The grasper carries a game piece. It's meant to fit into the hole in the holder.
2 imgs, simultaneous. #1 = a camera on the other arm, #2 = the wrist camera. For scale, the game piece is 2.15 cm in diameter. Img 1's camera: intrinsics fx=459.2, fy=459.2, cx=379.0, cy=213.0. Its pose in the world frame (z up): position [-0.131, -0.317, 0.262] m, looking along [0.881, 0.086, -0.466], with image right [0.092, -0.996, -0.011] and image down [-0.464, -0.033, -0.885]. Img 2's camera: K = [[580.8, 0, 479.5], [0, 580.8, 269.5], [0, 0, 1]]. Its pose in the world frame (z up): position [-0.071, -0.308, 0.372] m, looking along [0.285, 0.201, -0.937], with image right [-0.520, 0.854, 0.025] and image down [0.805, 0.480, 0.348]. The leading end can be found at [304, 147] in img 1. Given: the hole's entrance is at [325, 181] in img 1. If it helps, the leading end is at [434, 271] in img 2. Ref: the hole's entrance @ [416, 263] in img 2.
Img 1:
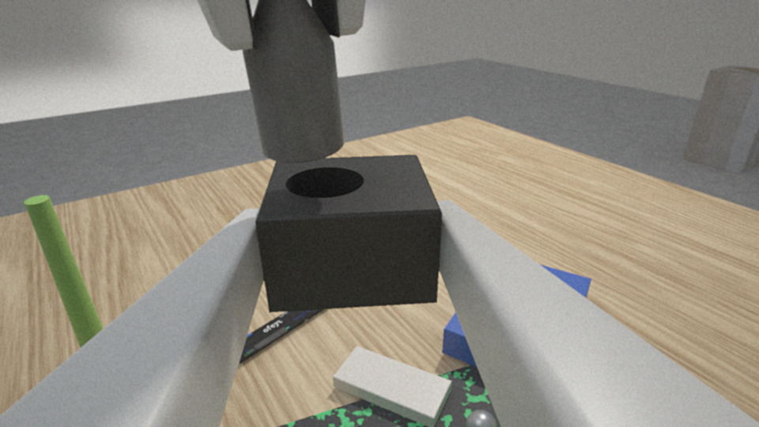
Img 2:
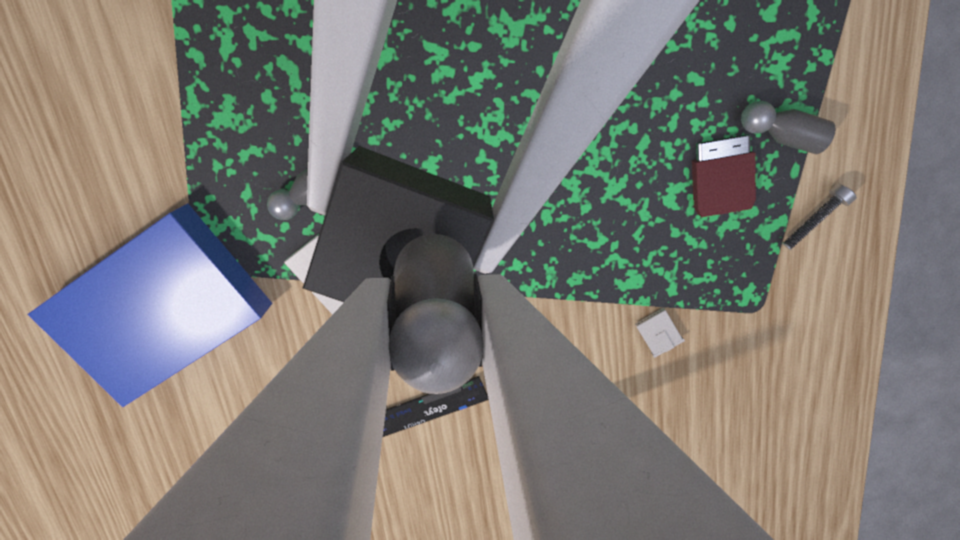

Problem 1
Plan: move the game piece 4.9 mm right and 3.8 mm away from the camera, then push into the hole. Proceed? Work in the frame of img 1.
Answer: No. Swing the game piece's rear end 3° right, pivoting on its leading end. Then make that move, and guide it straight in.
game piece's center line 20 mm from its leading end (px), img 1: [292, 69]
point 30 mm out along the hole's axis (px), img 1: [317, 72]
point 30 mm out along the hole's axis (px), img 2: [406, 305]
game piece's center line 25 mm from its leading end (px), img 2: [435, 307]
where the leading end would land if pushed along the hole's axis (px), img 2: [436, 256]
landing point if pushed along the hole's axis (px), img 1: [307, 188]
